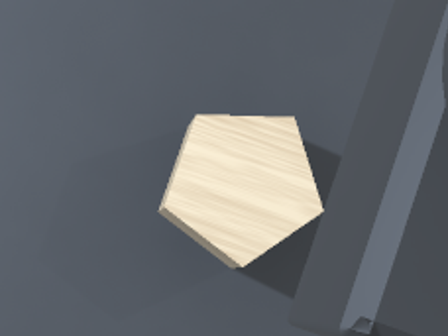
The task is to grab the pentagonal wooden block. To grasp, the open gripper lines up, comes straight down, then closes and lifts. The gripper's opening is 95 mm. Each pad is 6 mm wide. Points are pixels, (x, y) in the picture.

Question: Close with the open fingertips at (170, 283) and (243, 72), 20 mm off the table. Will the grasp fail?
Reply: No.
